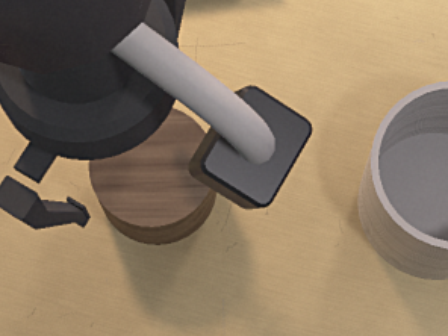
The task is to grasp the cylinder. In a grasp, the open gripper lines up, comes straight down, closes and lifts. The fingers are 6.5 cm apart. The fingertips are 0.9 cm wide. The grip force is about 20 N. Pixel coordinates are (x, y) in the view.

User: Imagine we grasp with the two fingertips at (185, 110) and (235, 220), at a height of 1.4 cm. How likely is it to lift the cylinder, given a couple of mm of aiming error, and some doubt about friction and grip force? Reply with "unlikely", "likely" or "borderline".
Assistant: unlikely
